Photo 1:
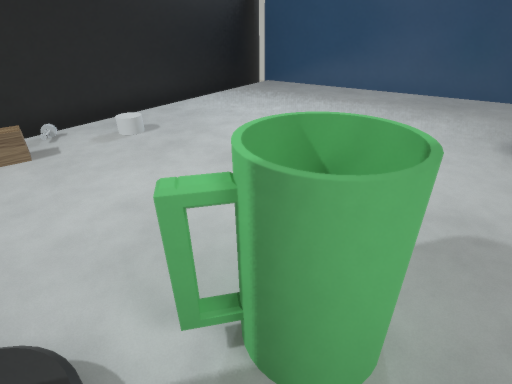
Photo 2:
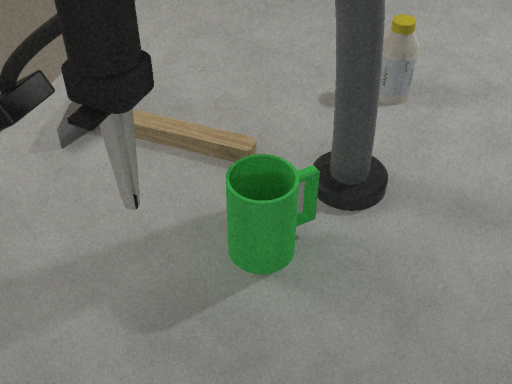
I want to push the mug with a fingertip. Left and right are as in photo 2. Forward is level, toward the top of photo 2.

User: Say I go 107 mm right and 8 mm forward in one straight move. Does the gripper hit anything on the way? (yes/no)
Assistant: yes
